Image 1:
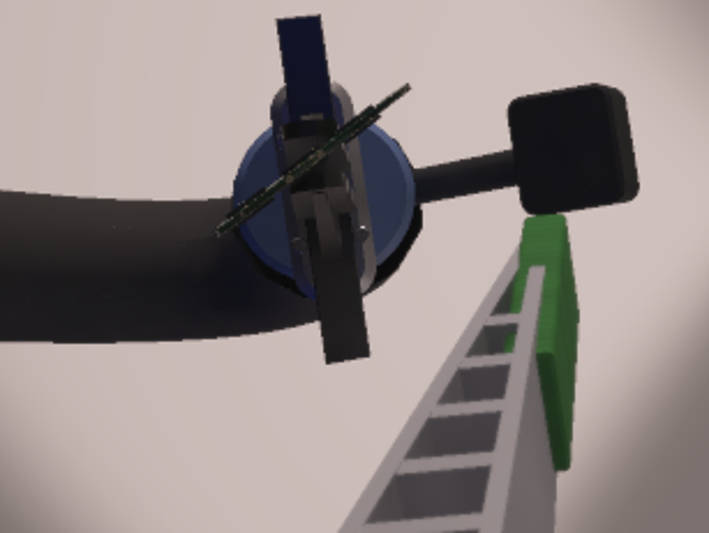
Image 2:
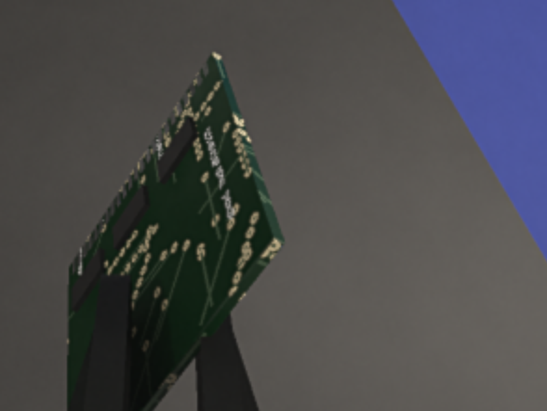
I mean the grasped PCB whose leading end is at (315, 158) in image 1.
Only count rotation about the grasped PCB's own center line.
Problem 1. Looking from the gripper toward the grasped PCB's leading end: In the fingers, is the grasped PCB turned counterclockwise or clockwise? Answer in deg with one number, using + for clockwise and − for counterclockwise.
31

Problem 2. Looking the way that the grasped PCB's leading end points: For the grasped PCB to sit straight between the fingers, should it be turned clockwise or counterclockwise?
counterclockwise

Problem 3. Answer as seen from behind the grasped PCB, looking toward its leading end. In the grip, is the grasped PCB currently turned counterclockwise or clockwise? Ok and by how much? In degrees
clockwise, 31°
